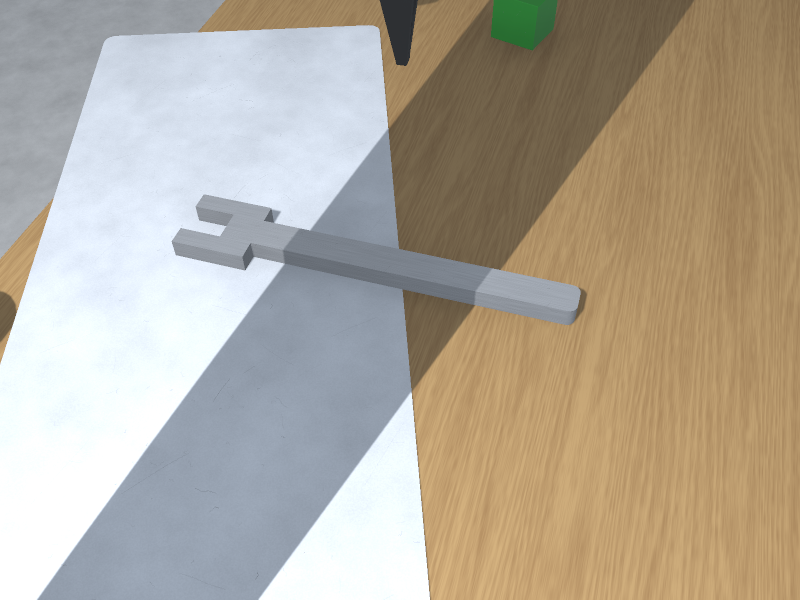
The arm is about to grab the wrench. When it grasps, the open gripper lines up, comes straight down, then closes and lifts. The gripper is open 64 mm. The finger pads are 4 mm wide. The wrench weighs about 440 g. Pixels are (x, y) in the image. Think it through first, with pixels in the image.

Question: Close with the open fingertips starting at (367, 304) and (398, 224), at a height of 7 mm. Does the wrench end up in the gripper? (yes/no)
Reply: Way in: clear.
The fingers overlap it by 4 mm from their tips.
Width at the pads: 18 mm
Once gripped, the pads press on it head-on.
Weight: about 440 g
Center of mass: (356, 259), 16 mm horizontally from the middle of where it's gripped
The pads can hold that.
Answer: yes
